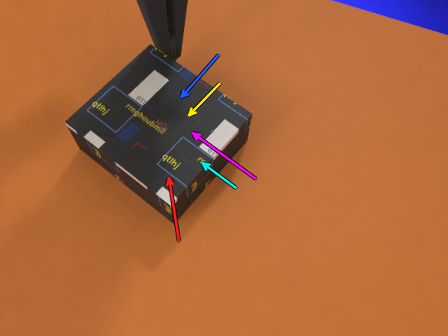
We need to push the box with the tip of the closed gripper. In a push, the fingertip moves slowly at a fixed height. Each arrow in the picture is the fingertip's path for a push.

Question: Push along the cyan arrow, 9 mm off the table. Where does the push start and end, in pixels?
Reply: From (235, 187) to (202, 163)

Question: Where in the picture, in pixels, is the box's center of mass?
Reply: (161, 132)

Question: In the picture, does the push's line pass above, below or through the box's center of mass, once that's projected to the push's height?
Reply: Through it

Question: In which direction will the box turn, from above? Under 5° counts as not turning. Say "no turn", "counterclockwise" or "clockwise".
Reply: no turn
